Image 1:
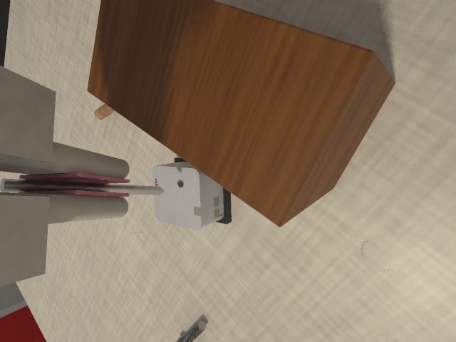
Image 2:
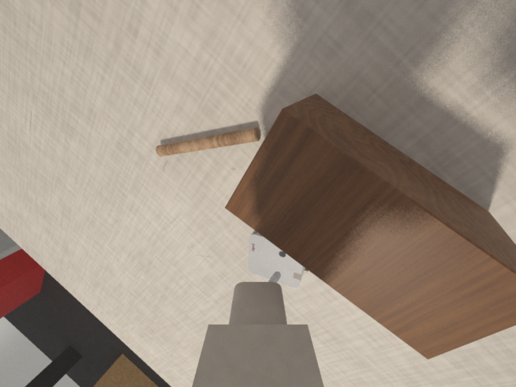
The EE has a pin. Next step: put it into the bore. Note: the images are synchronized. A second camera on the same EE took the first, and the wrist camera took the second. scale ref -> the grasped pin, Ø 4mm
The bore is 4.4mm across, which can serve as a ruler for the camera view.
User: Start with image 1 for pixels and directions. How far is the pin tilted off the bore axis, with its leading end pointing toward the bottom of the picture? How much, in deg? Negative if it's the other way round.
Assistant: 12.9

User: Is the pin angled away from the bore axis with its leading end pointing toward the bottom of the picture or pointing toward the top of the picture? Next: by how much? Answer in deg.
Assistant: Down, 12.9 deg

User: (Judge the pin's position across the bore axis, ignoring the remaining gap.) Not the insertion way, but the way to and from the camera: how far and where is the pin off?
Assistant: 2 mm too close to the camera

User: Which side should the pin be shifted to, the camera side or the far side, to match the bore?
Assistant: The far side, 2 mm.

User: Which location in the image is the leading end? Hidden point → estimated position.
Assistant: (163, 190)

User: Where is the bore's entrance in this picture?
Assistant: (180, 183)

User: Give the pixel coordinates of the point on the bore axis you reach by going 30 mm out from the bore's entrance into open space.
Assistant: (131, 195)

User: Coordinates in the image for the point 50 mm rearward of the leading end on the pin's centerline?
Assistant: (43, 186)

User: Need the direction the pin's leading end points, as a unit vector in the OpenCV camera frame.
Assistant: [0.60, 0.09, 0.80]

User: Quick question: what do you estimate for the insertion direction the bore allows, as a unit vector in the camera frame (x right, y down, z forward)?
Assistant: [0.57, -0.14, 0.81]

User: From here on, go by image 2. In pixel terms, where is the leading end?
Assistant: (278, 272)

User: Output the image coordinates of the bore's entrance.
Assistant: (282, 254)

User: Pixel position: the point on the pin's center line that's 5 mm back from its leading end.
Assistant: (275, 277)

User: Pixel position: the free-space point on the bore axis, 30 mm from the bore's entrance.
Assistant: (264, 291)

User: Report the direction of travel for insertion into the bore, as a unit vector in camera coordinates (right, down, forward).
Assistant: [0.38, -0.41, 0.83]

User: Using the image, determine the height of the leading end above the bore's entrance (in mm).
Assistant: 14 mm

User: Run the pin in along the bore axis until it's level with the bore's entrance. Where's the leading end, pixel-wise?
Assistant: (286, 256)

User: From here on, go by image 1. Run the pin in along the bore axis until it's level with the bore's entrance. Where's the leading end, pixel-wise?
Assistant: (184, 185)
